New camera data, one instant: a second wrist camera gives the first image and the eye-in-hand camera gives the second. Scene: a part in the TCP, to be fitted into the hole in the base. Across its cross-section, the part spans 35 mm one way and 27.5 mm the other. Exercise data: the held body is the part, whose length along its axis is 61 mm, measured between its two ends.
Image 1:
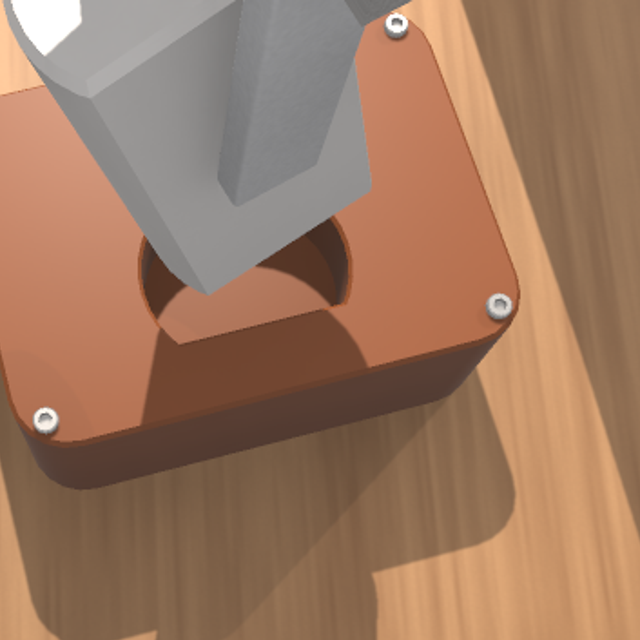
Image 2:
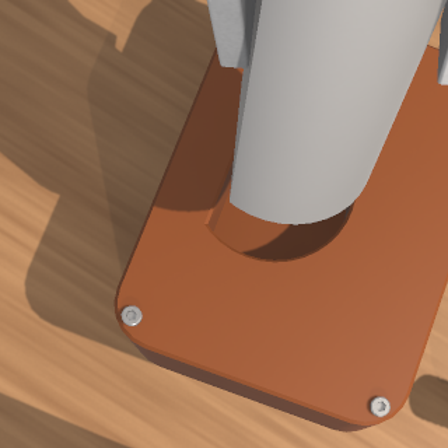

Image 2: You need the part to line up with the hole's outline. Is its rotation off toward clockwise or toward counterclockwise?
It's off toward counterclockwise.
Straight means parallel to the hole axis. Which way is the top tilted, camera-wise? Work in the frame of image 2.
Away from the camera.
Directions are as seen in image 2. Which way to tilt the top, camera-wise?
Toward the camera.
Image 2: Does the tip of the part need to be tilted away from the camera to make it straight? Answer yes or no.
yes
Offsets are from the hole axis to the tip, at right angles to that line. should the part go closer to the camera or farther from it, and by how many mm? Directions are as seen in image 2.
farther from the camera, 1.1 mm
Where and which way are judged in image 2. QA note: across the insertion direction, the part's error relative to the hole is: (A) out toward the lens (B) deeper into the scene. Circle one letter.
A
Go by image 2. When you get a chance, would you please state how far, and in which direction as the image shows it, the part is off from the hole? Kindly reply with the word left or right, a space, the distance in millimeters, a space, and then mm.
right 1.4 mm
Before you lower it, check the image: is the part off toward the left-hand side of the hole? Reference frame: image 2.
No
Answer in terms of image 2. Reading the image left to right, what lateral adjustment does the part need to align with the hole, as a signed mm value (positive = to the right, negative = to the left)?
-1.4 mm
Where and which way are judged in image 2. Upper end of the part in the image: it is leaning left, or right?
right
